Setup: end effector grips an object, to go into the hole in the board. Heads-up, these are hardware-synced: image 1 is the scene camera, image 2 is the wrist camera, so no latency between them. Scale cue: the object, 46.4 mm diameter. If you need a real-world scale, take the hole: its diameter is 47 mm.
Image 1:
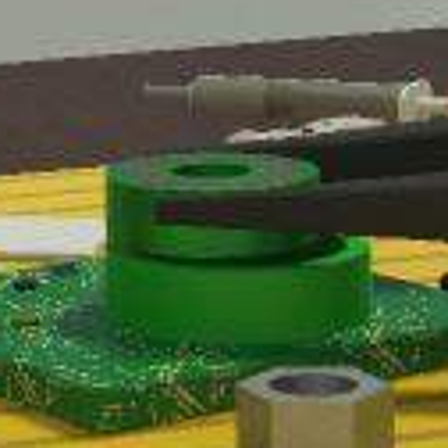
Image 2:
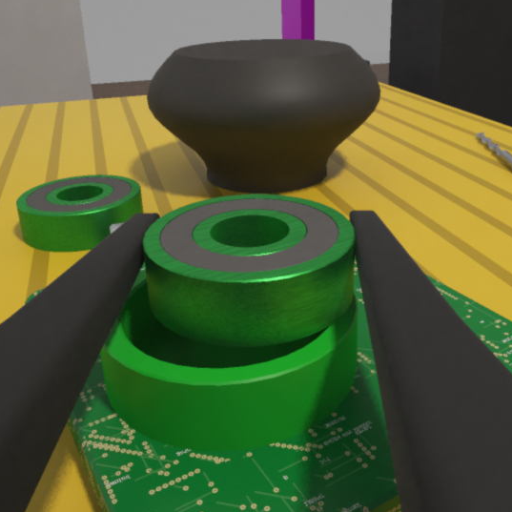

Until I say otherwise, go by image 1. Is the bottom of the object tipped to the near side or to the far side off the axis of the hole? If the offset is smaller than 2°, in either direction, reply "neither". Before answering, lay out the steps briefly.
If it were straight, the object would be seen about 78° from end-on
It's seen about 79° from end-on
Its top leans 79 - 78 = 1° to the far side, so its bottom points to the near side
So: neither
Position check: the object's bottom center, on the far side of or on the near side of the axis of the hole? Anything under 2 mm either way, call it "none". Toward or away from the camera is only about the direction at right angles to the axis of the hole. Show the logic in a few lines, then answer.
Image 1: bottom at (212, 235), hole at (236, 243)
Image 2: bottom at (252, 287), hole at (229, 301)
Let g be the gap along the axis, d the offset away from image 1's camera, and s the offset to the right in image 1
s ≈ -5.1 mm
In image 1 it looks 1.7 mm out along the axis: 0.98 g + 0.21 d = 1.7
In image 2 it looks 5.4 mm across the axis (right is positive): 0.98 d - 0.2 s = 5.4
Solving: g = 0.8 mm, d = 4.5 mm
So: Far side
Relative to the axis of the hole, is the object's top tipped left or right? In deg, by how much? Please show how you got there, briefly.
Bottom at (212, 235)
10 mm back along its center line: (211, 190)
If it were straight, that would be at (211, 190)
The difference has a component of 0.2 px right
At about 4.64 px/mm, that's 0.2 / 4.64 = 0.0 mm
Its top leans asin(0.0 / 10) = 0° that way
So: 0°
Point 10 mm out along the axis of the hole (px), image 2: (226, 261)
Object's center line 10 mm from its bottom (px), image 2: (250, 248)
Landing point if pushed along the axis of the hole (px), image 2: (252, 290)
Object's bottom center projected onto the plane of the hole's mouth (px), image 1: (212, 239)
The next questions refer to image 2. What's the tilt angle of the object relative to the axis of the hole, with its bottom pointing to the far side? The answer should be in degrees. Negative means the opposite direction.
0
